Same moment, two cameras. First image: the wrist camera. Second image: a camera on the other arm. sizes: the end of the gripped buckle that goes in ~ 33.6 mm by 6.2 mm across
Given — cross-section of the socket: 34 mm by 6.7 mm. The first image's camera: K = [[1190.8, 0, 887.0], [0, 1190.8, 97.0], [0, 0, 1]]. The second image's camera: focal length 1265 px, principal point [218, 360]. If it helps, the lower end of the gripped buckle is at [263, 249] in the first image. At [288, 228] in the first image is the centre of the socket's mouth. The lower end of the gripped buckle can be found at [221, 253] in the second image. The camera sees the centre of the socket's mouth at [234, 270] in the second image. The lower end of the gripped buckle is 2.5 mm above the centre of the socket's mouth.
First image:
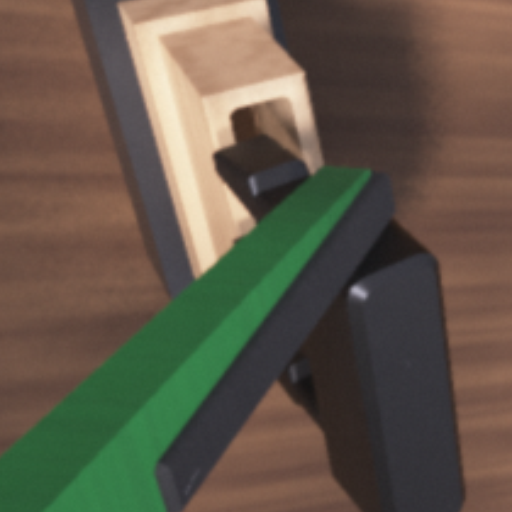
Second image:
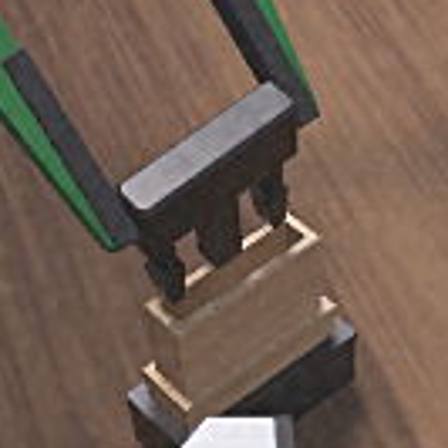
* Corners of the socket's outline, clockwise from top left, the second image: [158, 304], [285, 220], [307, 237], [179, 322]
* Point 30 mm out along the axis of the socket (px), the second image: [224, 159]
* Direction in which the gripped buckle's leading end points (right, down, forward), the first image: [-0.73, -0.41, 0.54]
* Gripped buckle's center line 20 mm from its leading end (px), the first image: [346, 338]
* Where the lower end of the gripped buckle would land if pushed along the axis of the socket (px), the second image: [221, 261]
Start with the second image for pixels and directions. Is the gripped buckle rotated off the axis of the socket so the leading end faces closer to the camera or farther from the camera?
Farther
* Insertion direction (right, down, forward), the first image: [-0.65, -0.36, 0.67]
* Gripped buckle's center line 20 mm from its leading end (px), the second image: [213, 194]
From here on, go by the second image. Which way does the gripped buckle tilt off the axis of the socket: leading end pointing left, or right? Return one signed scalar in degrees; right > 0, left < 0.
0.8
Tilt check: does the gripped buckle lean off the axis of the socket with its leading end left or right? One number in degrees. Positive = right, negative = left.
0.8
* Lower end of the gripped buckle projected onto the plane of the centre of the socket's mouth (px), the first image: [257, 240]
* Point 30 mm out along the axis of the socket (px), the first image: [379, 353]
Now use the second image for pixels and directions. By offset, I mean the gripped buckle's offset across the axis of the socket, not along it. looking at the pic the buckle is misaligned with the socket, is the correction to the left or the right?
to the right
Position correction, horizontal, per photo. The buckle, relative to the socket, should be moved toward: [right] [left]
Right
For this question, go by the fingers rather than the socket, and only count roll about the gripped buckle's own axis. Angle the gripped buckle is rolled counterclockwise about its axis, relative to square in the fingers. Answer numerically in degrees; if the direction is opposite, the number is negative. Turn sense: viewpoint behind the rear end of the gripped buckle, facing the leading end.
0.0
